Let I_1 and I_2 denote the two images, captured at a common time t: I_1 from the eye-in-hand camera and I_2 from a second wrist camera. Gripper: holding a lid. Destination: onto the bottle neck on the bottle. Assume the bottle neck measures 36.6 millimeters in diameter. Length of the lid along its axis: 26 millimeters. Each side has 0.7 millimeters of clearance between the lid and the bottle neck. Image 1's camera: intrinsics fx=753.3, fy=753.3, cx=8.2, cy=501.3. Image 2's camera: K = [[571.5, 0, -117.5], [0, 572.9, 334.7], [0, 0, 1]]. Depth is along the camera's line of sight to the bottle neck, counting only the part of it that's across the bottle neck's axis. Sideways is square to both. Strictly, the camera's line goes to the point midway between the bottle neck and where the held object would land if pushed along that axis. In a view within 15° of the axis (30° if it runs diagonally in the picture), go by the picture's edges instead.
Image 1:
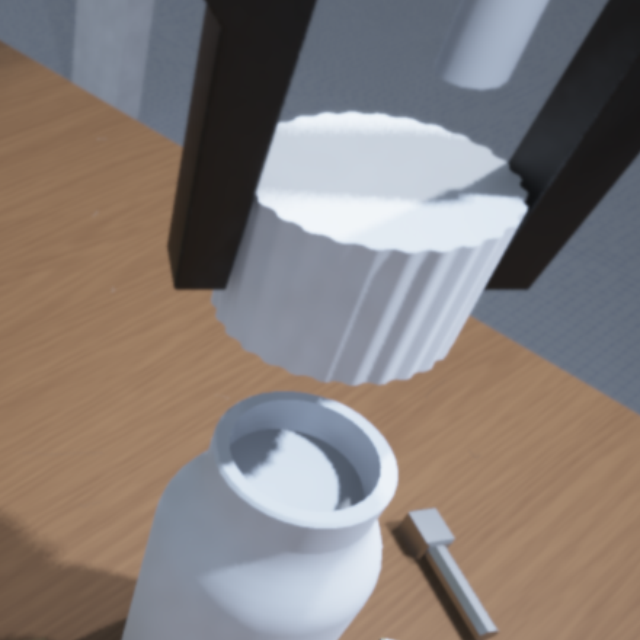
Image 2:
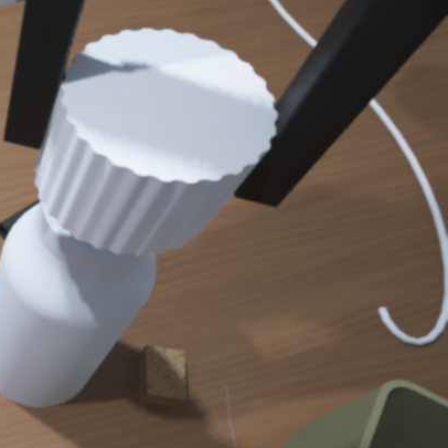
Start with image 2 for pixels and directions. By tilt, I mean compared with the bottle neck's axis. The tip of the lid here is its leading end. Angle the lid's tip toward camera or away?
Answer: toward
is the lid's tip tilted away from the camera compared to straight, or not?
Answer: yes
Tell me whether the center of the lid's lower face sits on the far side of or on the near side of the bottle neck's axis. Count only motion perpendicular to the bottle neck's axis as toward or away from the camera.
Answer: Near side
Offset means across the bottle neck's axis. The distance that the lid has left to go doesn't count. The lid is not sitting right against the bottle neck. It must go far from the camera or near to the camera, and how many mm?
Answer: Far from the camera, by 14.7 mm.
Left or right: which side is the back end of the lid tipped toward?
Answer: Right
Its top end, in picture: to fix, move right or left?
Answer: left
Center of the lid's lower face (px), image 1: [329, 305]
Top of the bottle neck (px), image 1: [304, 452]
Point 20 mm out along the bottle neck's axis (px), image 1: [338, 380]
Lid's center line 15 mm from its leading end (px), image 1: [356, 233]
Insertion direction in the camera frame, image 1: [0.00, 0.60, 0.80]
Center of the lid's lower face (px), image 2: [123, 181]
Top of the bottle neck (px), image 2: [104, 204]
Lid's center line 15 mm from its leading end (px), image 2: [147, 137]
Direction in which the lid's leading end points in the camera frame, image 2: [0.02, 0.43, 0.90]
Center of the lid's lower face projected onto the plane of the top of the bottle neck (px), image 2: [93, 242]
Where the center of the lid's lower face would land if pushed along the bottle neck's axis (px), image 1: [289, 400]
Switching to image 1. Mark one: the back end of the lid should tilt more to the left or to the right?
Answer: right
